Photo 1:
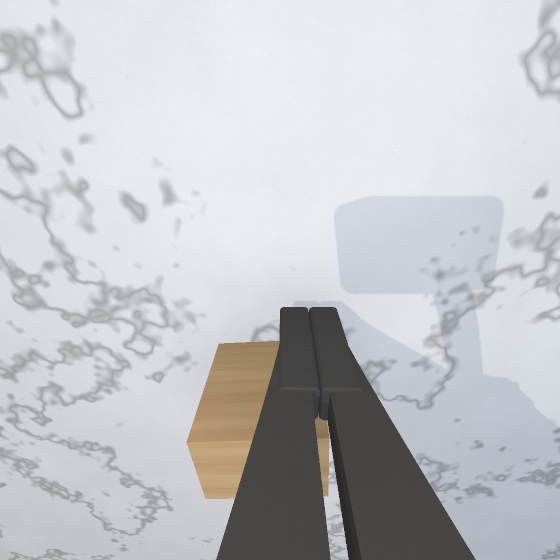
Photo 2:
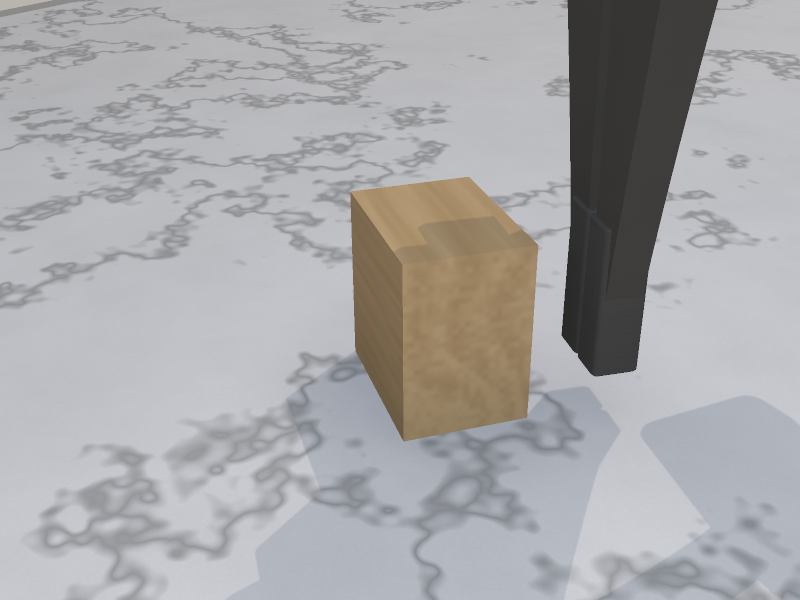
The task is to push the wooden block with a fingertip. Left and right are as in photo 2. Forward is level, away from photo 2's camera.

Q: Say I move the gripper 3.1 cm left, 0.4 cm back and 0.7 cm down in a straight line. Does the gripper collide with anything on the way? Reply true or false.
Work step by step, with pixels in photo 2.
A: Path of the gripper's tip: [597, 352] to [481, 384]
Height above the table: 1.4 cm to 0.7 cm
After 1.6 cm, a finger hits the wooden block at [536, 245].
Answer: true
